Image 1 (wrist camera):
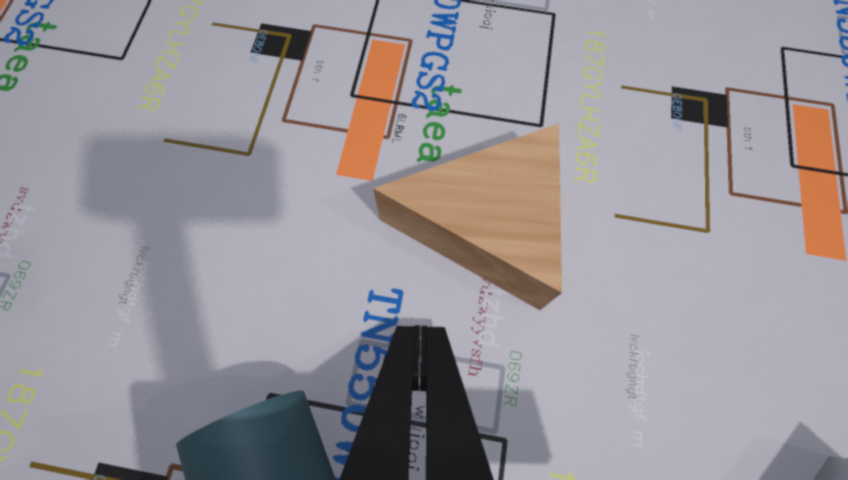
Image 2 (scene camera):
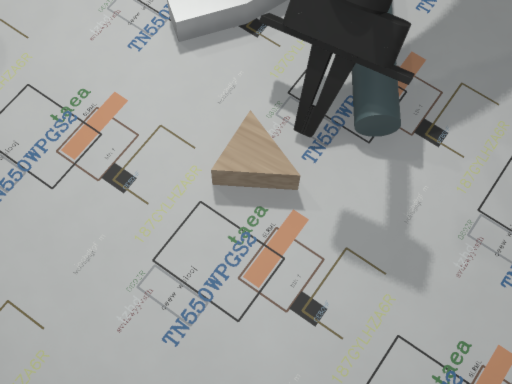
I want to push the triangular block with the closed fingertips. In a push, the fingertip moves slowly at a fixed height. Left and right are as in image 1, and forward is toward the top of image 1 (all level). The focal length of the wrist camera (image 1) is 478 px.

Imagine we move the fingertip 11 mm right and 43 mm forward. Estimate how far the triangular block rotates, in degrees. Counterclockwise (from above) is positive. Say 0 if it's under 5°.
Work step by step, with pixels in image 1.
The push goes from [420, 332] to [450, 214].
In image 1, it goes mostly up.
The center of mass is at [491, 214]. Projected to the push's height, it's at [489, 220].
The push's line passes left of the center of mass.
Pushing up, left of the center of mass, turns it clockwise.
Answer: -20

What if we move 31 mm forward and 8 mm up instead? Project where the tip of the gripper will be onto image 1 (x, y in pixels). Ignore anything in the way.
[420, 238]
